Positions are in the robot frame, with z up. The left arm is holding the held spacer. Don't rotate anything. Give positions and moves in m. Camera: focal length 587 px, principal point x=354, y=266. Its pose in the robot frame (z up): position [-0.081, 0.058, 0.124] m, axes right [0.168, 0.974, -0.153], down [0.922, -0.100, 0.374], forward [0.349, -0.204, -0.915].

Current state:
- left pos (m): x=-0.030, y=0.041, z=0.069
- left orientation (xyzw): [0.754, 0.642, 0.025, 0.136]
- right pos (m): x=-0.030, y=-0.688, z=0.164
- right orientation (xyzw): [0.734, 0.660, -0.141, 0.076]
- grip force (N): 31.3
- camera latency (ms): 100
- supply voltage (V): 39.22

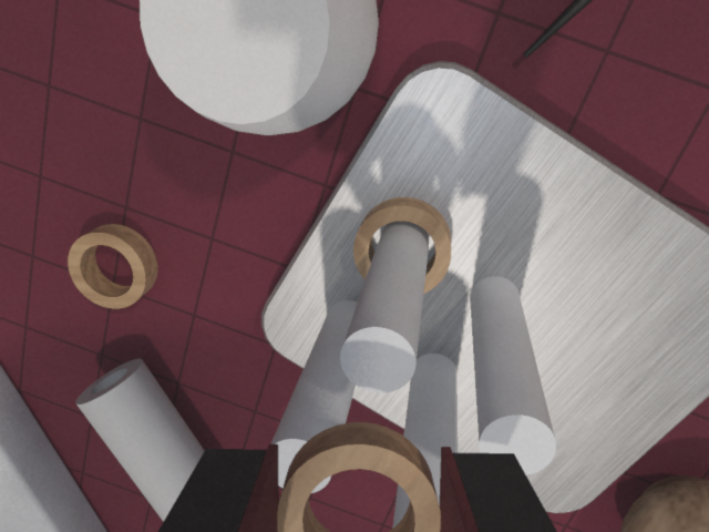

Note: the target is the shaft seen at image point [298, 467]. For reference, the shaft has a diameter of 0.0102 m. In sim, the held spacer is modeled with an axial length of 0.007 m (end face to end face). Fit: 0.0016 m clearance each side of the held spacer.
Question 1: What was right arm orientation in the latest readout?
[0.734, 0.660, -0.141, 0.076]
